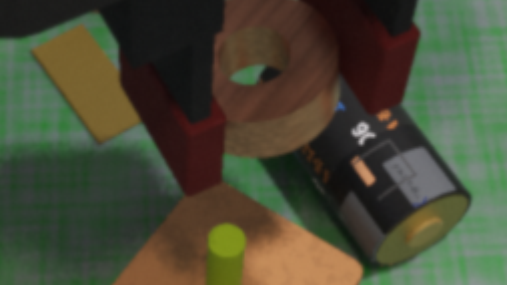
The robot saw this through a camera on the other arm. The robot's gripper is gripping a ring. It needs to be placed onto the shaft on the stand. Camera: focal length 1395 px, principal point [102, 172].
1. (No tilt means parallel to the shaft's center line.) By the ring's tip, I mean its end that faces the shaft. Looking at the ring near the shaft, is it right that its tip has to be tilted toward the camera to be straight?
No
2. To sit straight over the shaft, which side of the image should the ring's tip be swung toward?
Left
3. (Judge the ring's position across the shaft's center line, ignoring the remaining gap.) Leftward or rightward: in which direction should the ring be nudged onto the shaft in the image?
Leftward
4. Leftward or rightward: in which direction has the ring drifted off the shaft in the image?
Rightward
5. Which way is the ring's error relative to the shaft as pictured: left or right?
Right
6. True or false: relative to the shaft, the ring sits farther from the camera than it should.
True
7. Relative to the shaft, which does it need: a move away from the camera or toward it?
toward
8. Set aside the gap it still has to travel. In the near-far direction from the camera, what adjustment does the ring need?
Move it nearer the camera.
